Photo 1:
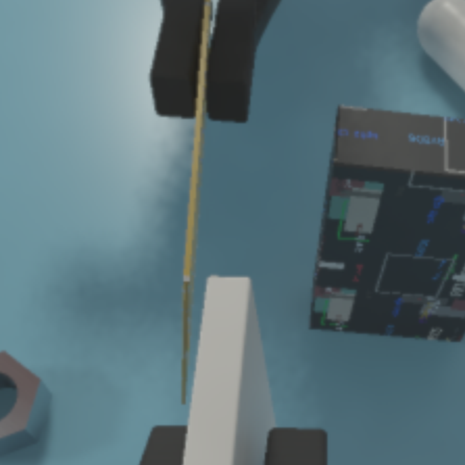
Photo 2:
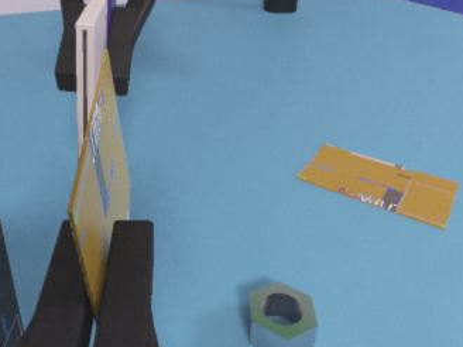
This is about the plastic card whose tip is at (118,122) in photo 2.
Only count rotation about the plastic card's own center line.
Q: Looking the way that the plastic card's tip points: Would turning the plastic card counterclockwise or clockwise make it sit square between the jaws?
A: clockwise
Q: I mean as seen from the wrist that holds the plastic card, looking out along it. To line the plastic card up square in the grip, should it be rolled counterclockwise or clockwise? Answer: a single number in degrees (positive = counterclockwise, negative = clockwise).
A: -6
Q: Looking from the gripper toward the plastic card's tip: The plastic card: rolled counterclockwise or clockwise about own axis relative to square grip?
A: counterclockwise
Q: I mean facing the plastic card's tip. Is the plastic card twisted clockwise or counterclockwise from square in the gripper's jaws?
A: clockwise
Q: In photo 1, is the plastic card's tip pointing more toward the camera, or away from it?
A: toward
